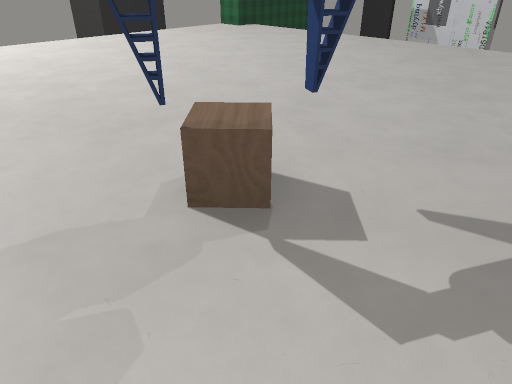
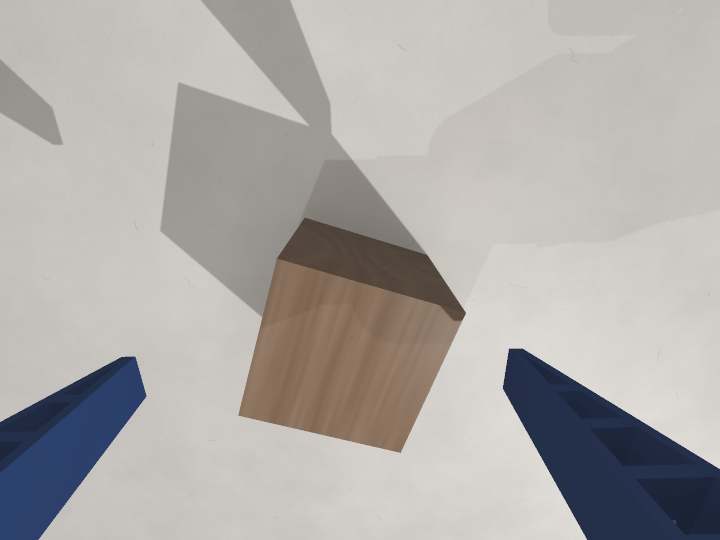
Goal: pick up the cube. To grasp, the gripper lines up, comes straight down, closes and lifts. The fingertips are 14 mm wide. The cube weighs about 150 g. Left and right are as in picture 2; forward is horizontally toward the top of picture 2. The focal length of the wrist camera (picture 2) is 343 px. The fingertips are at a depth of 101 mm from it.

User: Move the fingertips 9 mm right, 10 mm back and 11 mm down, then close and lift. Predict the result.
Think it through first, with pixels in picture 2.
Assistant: Open fingertips: [194, 382] and [514, 375]
Their height above the table: 69 mm
Way in: clear.
Between the pads: nothing. They close 5 mm short of it.
Answer: The fingers miss it, and close on air.

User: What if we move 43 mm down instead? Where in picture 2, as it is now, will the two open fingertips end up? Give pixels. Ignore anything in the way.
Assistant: [202, 309] and [462, 304]
